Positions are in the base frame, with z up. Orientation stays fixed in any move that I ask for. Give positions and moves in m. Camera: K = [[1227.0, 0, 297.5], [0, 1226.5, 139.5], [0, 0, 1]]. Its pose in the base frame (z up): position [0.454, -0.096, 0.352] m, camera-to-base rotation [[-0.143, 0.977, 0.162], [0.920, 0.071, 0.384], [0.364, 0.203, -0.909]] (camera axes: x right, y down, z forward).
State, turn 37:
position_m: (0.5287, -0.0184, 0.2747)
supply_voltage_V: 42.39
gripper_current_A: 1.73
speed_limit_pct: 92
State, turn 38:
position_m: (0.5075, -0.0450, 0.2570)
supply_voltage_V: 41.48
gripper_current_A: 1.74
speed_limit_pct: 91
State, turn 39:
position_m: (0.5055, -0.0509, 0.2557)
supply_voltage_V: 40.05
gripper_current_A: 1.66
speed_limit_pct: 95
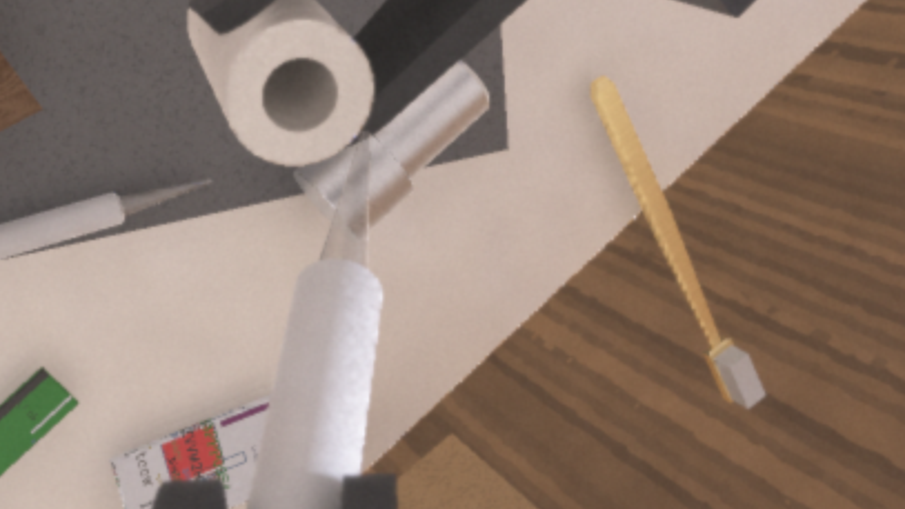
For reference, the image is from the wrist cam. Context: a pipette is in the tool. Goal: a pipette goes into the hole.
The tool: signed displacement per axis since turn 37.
(-0.0232, -0.0325, -0.0190)

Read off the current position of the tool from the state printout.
(0.5055, -0.0509, 0.2557)

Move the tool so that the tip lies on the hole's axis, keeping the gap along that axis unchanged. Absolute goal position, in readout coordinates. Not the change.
(0.5044, -0.0576, 0.2548)
